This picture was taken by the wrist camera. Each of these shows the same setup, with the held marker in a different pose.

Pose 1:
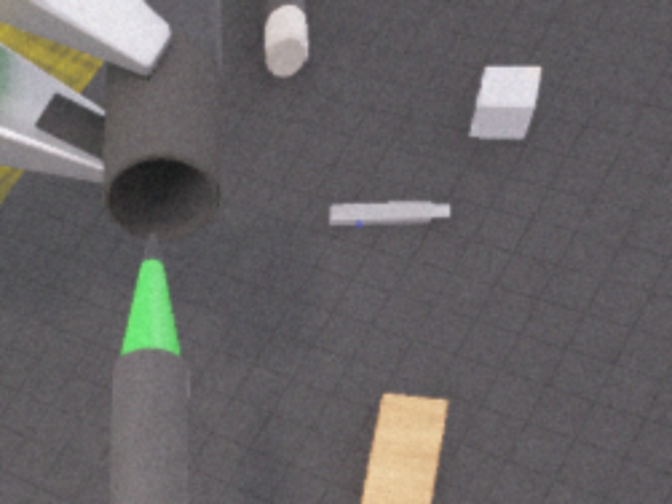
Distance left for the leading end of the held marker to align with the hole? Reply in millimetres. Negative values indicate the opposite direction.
-1.6

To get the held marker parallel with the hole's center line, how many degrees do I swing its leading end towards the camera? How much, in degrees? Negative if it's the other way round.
5
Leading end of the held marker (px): (152, 235)
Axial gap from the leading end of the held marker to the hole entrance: 9.4 mm

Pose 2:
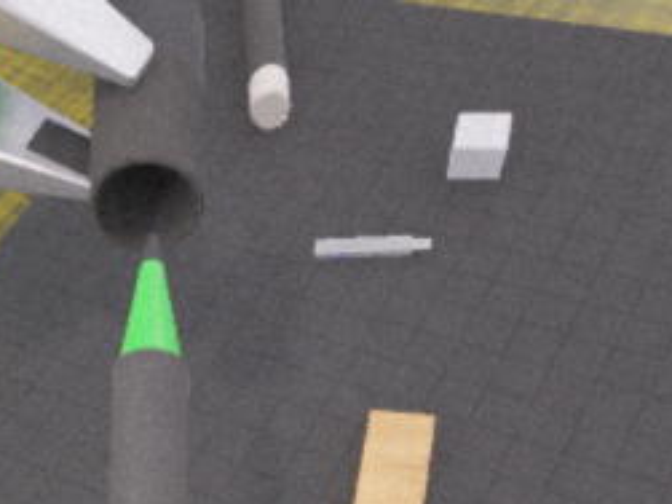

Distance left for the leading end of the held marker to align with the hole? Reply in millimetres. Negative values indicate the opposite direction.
1.3

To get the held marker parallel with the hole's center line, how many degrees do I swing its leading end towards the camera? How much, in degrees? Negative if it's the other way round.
0
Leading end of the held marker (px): (152, 235)
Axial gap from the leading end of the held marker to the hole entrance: 10.9 mm

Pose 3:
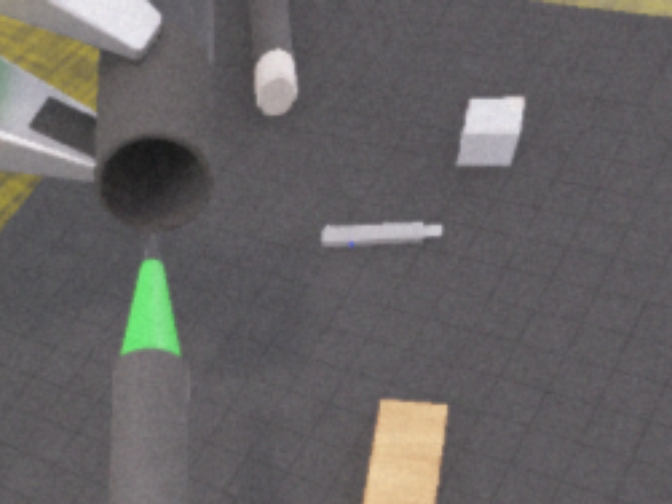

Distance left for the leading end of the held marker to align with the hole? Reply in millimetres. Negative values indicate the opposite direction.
0.0

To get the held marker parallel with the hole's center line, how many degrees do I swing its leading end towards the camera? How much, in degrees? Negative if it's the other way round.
0
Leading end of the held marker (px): (152, 235)
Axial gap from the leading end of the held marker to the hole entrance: 11.1 mm

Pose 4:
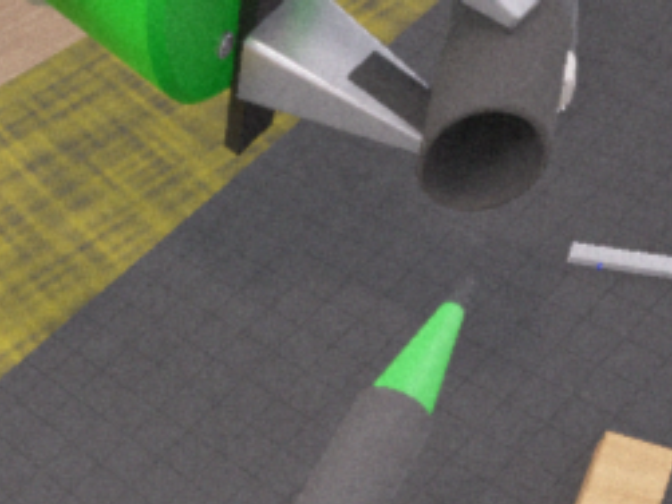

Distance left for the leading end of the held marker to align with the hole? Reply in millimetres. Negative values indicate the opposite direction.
2.2
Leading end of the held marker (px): (470, 279)
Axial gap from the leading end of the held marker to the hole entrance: 29.1 mm

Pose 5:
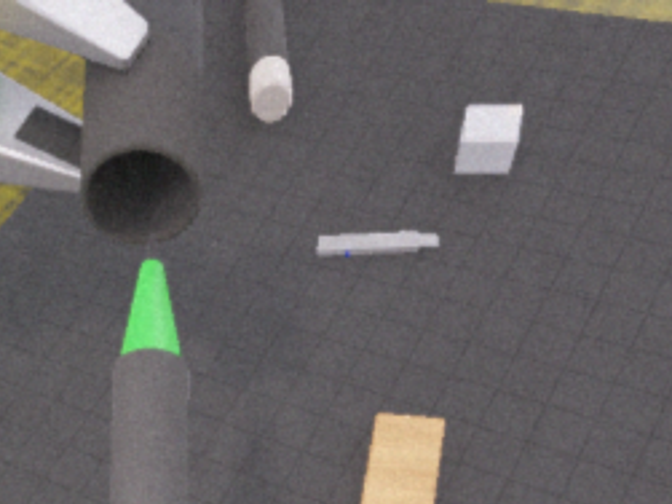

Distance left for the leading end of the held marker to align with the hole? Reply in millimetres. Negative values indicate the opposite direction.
2.4

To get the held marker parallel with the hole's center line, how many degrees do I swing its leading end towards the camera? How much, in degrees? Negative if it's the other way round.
0
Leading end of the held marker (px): (152, 235)
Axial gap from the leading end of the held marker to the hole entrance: 5.5 mm

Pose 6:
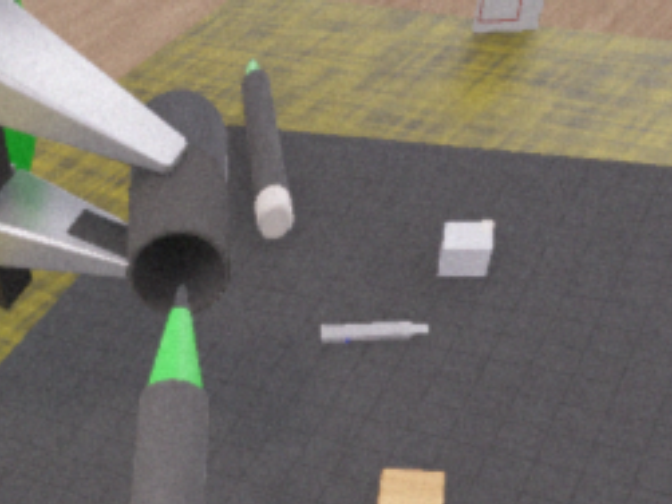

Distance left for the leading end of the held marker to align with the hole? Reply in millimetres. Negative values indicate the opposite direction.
0.8

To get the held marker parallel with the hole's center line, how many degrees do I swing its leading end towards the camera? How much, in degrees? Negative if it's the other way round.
-1
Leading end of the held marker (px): (182, 288)
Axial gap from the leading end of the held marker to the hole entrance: 9.5 mm
